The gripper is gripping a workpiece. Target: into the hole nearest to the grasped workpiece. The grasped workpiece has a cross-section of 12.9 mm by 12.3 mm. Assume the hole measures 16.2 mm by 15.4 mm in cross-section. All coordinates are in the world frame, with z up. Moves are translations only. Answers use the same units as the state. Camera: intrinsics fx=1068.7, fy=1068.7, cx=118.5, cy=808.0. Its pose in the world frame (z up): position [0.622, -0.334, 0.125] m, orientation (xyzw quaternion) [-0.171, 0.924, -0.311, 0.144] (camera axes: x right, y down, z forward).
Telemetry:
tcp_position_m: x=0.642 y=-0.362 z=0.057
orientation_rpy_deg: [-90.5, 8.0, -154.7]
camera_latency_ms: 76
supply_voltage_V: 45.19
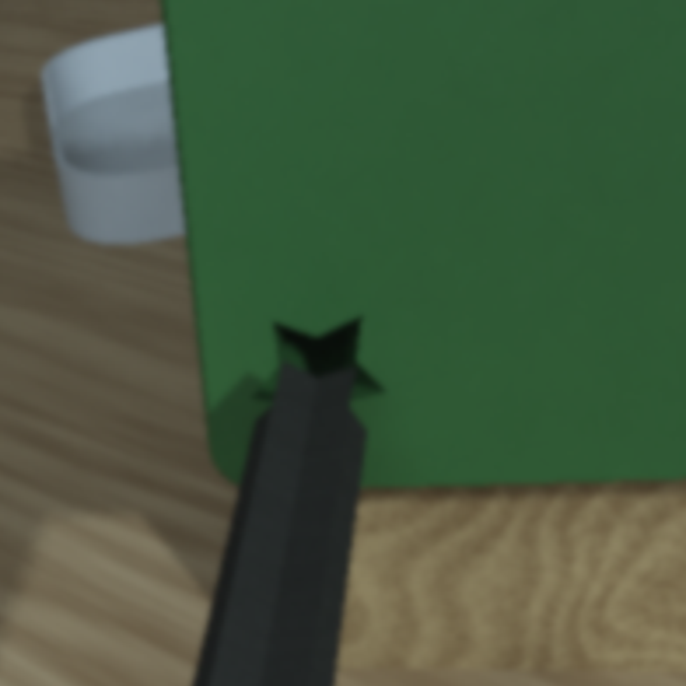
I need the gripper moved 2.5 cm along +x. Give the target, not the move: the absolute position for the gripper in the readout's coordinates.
x=0.667 y=-0.362 z=0.057
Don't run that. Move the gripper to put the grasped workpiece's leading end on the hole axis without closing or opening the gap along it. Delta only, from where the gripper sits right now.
x=0.000 y=0.000 z=0.000
